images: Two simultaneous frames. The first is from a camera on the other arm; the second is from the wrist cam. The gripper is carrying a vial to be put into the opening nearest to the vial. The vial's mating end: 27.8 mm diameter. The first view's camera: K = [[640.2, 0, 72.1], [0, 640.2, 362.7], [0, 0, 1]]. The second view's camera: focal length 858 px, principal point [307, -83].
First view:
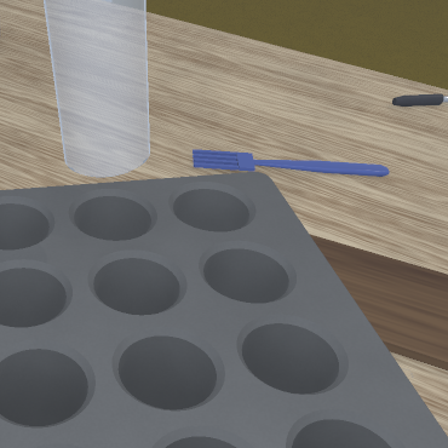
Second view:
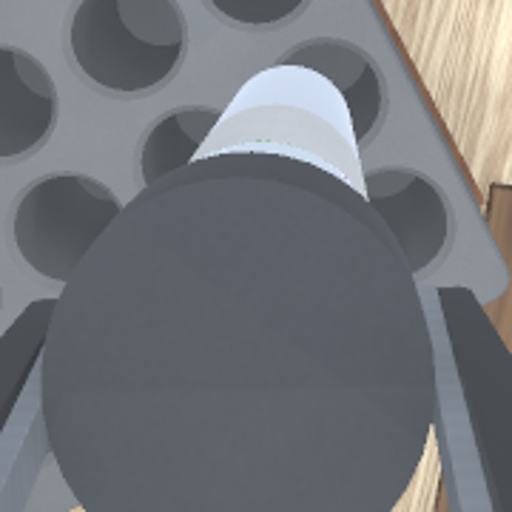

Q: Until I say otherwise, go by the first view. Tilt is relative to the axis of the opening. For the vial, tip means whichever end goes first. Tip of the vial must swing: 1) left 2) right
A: 1

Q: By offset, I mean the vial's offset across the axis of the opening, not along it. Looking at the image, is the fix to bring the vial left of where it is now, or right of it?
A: The fix is to bring it right.

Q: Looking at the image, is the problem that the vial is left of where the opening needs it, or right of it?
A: It's left of it.

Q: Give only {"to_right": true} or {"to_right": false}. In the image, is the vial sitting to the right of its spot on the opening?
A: {"to_right": false}

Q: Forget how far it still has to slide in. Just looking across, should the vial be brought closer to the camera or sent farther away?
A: farther away

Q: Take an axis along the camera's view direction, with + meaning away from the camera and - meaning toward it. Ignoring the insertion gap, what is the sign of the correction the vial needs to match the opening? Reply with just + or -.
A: +

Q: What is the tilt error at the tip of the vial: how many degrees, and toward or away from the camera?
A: 2° toward the camera

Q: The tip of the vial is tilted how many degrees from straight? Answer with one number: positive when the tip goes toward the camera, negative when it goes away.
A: +2°
